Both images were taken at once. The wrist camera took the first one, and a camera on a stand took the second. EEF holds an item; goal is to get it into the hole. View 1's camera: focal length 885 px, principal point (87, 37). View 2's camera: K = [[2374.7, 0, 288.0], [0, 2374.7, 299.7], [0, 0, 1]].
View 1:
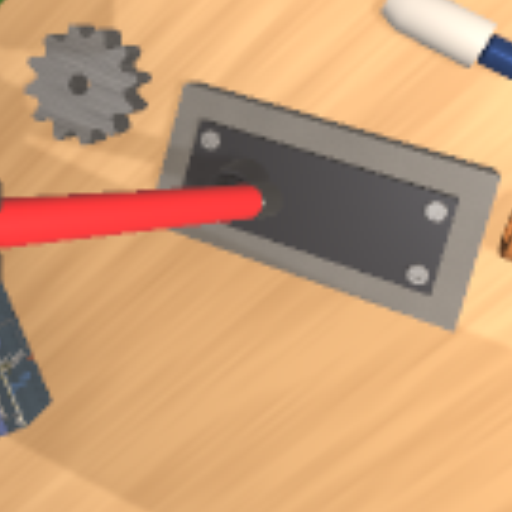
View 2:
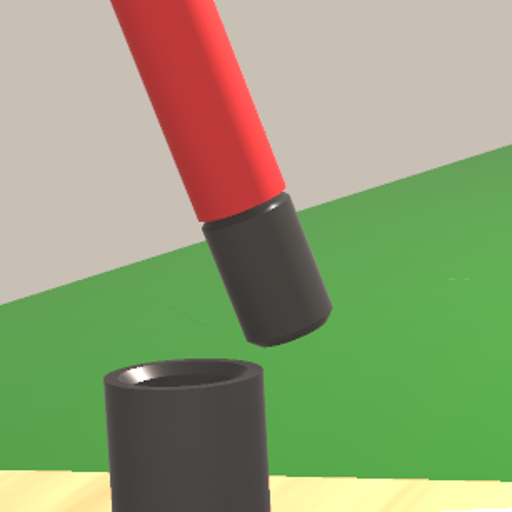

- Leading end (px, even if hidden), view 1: (269, 199)
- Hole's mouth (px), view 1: (228, 195)
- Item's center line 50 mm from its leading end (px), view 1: (181, 207)
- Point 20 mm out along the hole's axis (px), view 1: (214, 206)
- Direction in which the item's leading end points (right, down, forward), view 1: [0.62, 0.10, 0.78]
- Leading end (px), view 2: (292, 331)
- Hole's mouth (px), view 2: (183, 373)
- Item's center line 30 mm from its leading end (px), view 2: (188, 66)
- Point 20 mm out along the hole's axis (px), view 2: (171, 180)
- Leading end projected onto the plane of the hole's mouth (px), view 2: (294, 356)
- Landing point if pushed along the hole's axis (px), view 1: (271, 198)
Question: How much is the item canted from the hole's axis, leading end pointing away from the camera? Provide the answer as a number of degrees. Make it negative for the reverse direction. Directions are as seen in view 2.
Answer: 3
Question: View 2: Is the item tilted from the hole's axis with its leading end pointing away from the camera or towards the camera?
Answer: Away
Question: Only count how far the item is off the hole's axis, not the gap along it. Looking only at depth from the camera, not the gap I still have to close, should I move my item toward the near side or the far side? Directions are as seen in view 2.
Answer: Toward the near side.
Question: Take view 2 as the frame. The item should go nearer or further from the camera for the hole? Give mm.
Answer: Nearer, 6.1 mm.
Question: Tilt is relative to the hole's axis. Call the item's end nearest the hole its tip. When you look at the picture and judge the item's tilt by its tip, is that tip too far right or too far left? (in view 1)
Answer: The tip is too far right.
